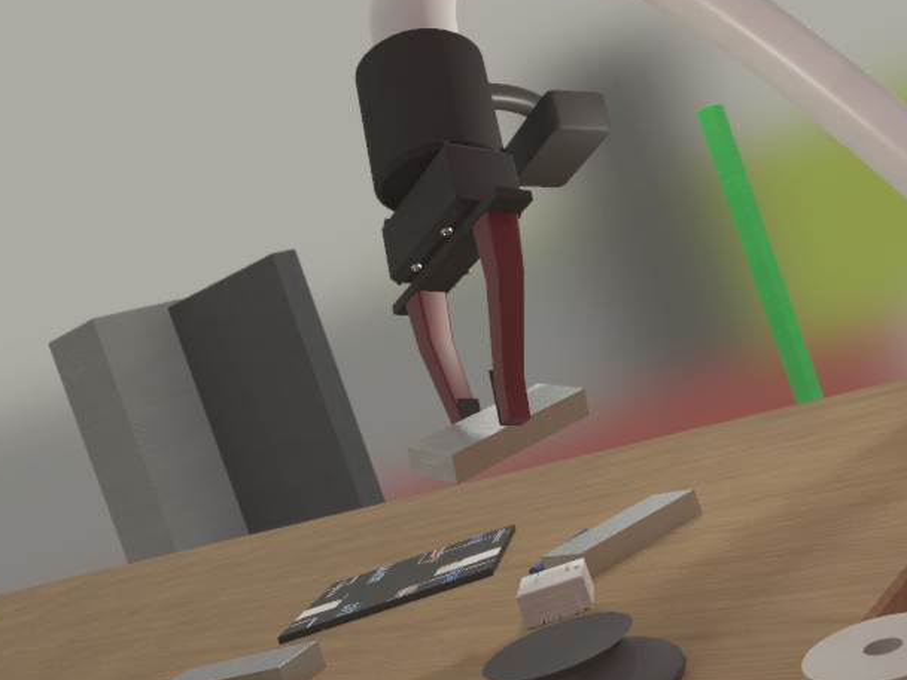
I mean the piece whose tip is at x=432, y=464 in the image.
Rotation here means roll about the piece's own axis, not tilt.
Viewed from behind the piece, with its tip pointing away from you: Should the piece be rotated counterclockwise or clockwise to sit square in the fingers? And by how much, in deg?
clockwise, 31°

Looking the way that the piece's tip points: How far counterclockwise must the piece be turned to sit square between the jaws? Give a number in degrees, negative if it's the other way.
-31

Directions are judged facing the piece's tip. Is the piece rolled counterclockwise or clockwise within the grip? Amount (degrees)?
clockwise, 31°

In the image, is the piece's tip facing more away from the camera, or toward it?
toward
